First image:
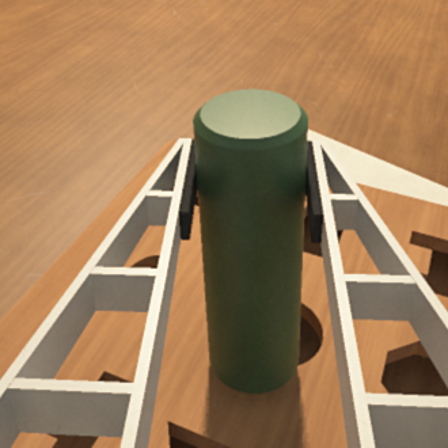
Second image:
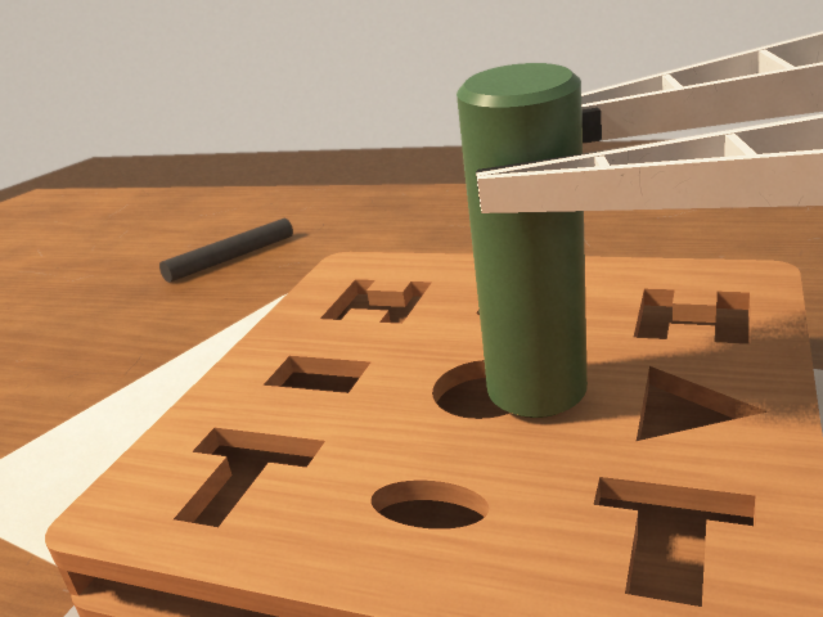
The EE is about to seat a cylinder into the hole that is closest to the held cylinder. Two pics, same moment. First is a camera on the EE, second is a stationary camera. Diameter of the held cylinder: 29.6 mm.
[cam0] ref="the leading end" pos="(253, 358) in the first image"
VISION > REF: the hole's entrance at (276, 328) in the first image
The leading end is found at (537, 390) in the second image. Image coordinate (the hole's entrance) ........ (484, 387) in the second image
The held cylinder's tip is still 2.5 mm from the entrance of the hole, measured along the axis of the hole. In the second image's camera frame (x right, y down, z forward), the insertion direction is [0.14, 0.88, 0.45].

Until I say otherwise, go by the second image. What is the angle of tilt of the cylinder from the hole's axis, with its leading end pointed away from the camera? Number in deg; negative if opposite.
+4
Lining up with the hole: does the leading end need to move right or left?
Left
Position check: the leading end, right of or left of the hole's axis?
Right
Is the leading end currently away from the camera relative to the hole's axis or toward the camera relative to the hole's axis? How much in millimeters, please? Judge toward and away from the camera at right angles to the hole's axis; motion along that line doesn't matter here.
Toward, 7.4 mm
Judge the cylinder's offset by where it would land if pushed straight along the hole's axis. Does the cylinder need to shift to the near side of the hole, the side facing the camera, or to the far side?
far
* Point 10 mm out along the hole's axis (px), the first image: (279, 308)
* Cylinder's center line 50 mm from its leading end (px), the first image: (252, 243)
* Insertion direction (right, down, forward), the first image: [-0.02, 0.86, 0.51]
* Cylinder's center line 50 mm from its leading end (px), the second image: (527, 242)
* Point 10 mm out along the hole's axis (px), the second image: (481, 360)
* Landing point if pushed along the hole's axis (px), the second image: (537, 396)
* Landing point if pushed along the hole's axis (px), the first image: (253, 363)
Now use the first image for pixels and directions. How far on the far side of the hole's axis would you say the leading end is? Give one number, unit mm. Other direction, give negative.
-16.2
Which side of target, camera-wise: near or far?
Near.
